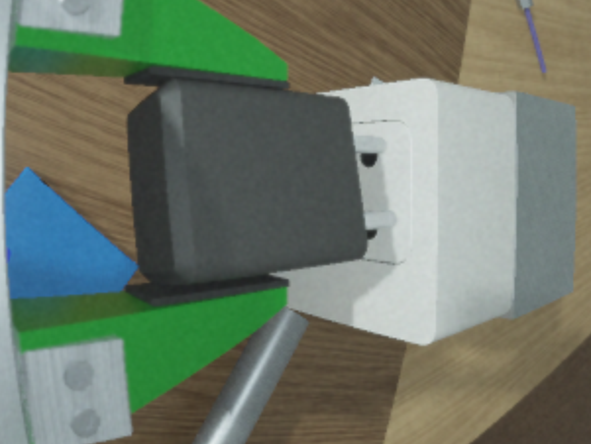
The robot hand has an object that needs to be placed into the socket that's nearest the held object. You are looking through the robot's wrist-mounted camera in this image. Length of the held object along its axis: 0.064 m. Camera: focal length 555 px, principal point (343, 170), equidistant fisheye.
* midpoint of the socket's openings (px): (368, 191)
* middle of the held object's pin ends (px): (386, 181)
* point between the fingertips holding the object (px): (270, 183)
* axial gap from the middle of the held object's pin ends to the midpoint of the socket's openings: 0.2 mm
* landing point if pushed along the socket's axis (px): (386, 181)
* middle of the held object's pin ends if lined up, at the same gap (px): (368, 191)
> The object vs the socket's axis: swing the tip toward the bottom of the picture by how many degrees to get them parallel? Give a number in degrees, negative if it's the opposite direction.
0
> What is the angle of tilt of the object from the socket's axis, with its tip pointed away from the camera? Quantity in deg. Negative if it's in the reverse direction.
0
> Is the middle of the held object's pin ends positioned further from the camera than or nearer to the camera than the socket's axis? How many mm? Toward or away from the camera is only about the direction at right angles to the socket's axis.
nearer, 6.4 mm
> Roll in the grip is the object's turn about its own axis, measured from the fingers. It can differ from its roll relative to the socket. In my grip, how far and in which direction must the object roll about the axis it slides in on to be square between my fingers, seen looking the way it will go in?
11° clockwise
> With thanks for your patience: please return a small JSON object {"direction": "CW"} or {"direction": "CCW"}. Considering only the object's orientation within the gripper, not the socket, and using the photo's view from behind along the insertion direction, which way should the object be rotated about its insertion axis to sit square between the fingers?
{"direction": "CW"}
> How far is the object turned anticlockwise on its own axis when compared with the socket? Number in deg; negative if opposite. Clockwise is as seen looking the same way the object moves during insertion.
11
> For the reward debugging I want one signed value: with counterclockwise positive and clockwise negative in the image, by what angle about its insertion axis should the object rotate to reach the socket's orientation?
-11°
